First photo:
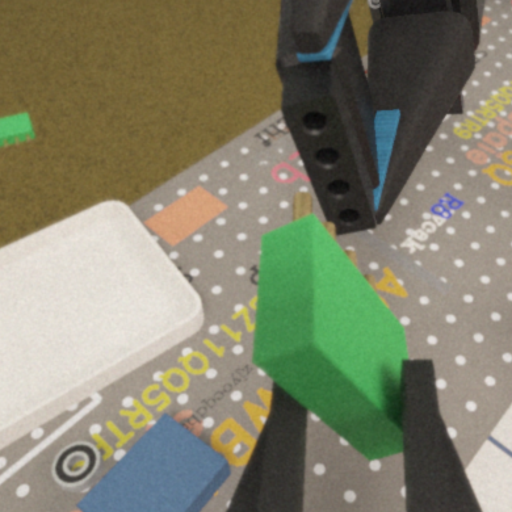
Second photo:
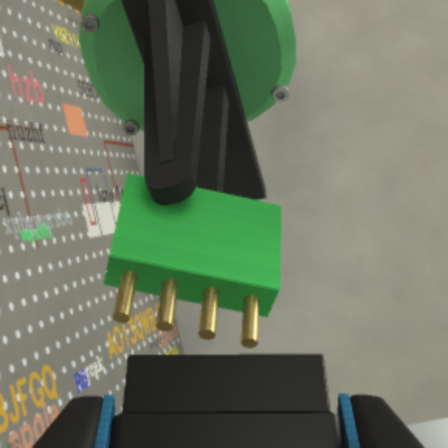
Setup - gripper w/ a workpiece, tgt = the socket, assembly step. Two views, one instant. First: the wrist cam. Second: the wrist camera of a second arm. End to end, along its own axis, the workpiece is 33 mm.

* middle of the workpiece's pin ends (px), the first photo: [337, 241]
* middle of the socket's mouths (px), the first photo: [333, 174]
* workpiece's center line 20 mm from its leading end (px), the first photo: [341, 332]
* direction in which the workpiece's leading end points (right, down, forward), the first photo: [-0.06, -0.70, 0.71]
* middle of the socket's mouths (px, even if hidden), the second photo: [225, 370]
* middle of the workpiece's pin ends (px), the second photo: [185, 330]
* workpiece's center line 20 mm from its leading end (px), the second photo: [195, 249]
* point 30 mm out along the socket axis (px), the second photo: [224, 247]
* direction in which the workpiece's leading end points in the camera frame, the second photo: [-0.08, 0.69, -0.72]
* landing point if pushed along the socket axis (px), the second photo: [184, 375]
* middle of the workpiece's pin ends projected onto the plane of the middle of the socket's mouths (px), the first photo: [336, 202]
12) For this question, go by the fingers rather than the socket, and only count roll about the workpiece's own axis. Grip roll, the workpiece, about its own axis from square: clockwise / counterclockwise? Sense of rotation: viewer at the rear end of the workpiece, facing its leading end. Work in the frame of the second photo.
counterclockwise
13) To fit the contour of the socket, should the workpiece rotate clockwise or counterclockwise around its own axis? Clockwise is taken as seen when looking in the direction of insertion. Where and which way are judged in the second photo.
clockwise
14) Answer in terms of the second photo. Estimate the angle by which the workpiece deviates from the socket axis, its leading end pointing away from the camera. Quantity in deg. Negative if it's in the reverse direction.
2
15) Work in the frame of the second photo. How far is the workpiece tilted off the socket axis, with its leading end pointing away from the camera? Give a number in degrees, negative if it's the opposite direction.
2
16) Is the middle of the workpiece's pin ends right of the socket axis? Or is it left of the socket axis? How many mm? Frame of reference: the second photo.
7.1 mm left
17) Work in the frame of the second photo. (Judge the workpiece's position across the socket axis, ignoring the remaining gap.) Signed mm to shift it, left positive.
-7.1 mm
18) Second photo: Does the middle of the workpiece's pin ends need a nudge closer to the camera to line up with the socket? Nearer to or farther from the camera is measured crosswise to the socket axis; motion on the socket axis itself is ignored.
yes
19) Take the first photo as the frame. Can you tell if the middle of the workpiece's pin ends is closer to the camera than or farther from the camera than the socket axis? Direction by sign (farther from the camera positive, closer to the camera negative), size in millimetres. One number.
7.3
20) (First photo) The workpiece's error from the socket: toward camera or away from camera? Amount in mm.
Away from camera, 7.3 mm.
